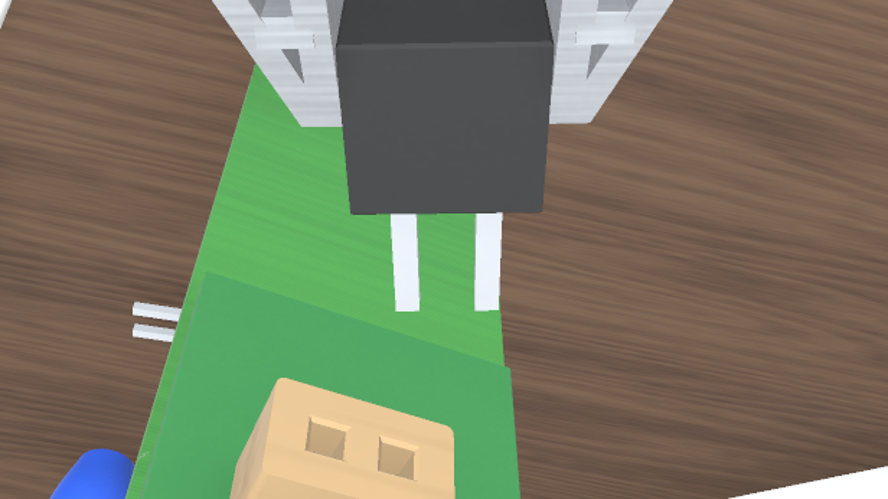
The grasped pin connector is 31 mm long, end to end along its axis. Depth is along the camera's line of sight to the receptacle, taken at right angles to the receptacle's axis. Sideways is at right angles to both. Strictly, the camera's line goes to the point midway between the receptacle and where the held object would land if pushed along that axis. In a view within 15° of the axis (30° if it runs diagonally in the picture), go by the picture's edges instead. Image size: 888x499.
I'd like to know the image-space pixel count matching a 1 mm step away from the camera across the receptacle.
7.1
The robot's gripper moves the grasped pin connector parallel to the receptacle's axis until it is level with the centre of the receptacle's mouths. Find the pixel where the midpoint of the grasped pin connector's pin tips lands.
[386, 401]
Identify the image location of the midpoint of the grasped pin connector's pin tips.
[447, 302]
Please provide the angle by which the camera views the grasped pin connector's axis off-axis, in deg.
47.9°
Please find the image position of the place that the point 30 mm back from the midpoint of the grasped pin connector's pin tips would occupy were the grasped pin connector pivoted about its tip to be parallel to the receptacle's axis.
[597, 59]
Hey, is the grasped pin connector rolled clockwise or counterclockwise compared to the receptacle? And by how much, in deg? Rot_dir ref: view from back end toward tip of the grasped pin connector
0.0°
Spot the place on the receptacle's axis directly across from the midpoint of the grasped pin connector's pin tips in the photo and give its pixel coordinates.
[426, 348]
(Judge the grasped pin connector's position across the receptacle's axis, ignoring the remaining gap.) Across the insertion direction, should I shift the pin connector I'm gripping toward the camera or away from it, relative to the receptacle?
I should shift it toward the camera.
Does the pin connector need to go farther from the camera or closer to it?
Closer to the camera, by 7.8 mm.
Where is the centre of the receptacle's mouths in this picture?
[364, 448]
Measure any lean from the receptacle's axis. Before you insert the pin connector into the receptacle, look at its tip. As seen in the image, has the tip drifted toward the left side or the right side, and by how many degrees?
The right side, 23.2 degrees
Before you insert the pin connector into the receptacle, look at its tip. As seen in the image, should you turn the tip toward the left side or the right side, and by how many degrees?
The left side, 23.2 degrees
